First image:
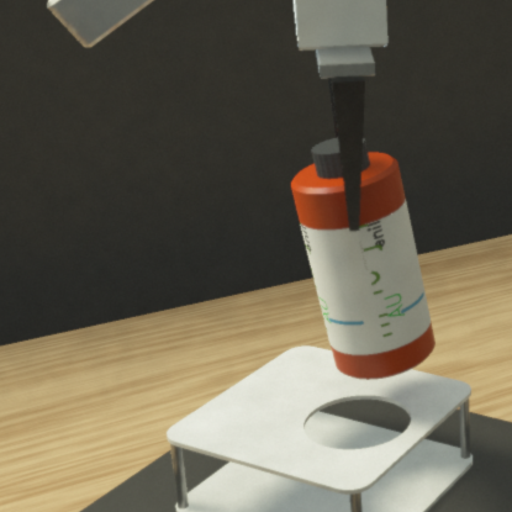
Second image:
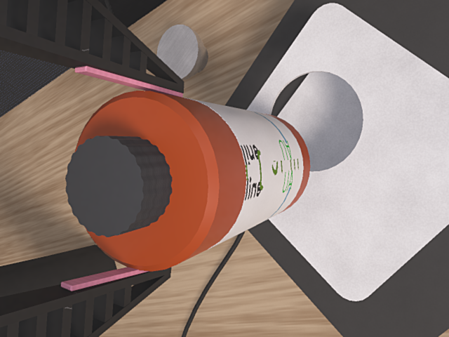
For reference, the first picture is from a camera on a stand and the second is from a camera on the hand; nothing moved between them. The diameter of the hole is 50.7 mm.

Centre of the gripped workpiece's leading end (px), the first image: (386, 355)
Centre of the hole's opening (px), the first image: (357, 421)
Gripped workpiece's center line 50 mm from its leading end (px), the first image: (365, 263)
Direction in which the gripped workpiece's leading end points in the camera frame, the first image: [0.15, 0.92, 0.36]
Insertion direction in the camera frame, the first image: [0.00, 0.94, 0.33]
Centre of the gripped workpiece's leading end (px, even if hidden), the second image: (261, 165)
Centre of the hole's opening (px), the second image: (312, 121)
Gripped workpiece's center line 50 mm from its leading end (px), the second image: (214, 171)
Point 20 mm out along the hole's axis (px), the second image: (295, 119)
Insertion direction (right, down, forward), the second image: [0.57, -0.05, 0.82]
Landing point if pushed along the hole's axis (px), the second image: (281, 163)
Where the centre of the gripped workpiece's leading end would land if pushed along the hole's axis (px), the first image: (388, 395)

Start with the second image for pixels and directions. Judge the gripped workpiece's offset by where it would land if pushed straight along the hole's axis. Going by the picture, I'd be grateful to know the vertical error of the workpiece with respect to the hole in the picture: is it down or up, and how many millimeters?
Down, 22 mm

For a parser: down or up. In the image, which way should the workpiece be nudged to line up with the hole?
up

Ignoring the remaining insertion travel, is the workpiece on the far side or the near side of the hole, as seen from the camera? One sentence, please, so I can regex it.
It is on the far side.

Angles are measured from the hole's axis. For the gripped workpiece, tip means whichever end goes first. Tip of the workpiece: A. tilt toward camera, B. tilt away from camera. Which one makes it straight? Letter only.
A

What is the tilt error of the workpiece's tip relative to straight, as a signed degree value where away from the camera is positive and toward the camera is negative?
+9°
